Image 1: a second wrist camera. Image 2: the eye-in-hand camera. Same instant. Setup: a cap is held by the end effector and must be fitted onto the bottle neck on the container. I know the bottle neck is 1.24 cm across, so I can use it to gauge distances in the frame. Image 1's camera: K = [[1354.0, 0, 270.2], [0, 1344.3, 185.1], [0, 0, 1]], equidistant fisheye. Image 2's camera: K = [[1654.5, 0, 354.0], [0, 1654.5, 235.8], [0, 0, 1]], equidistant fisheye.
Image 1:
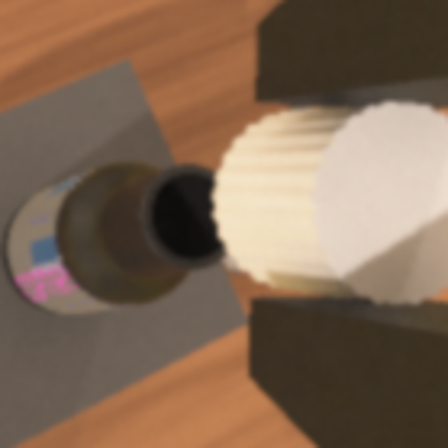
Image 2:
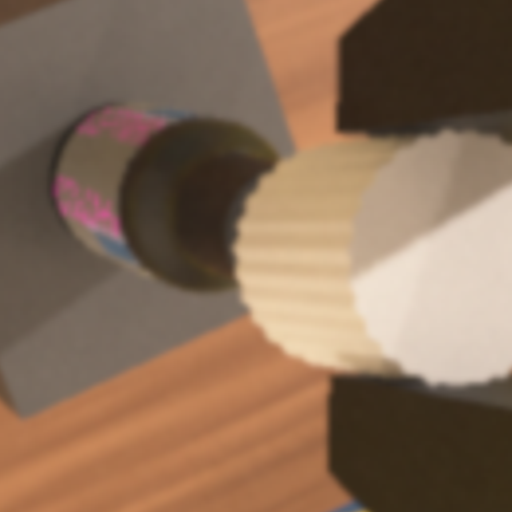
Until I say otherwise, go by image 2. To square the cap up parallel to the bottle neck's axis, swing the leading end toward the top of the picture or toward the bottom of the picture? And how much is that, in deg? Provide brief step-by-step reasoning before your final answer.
Leading end at (338, 254)
20 mm back along its center line: (457, 258)
If it were straight, that would be at (456, 293)
The difference has a component of 34.1 px toward the top of the picture
At about 13.82 px/mm, that's 34.1 / 13.82 = 2.5 mm
Its rear end leans asin(2.5 / 20) = 7° that way, so its leading end points toward the bottom of the picture
=> 7 degrees up

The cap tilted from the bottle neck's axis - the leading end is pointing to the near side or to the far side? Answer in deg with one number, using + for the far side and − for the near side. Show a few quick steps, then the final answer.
Leading end at (338, 254)
20 mm back along its center line: (457, 258)
If it were straight, that would be at (456, 293)
The difference has a component of 8.9 px to the near side
At about 11.86 px/mm, that's 8.9 / 11.86 = 0.8 mm
Its rear end leans asin(0.8 / 20) = 2° that way, so its leading end points to the far side
=> 2

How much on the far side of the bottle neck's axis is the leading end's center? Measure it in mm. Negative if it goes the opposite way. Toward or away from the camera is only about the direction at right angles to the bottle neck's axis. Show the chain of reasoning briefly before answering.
Image 2: leading end at (338, 254), bottle neck at (287, 231)
Image 1: leading end at (295, 200), bottle neck at (192, 216)
Let g be the gap along the axis, d the offset away from image 2's camera, and s the offset downward in image 2
s ≈ 0.6 mm
In image 2 it looks 4.6 mm out along the axis: 0.42 g + 0.91 d = 4.6
In image 1 it looks 10.7 mm out along the axis: 0.4 g - 0.79 d + 0.46 s = 10.7
Solving: g = 18.9 mm, d = -3.6 mm
=> -3.6
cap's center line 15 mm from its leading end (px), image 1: (369, 202)
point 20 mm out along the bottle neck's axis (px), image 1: (268, 195)
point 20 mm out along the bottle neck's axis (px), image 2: (383, 261)
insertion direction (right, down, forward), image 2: [-0.44, -0.13, 0.89]
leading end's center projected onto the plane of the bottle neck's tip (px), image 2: (251, 226)
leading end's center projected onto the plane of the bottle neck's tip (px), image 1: (222, 219)
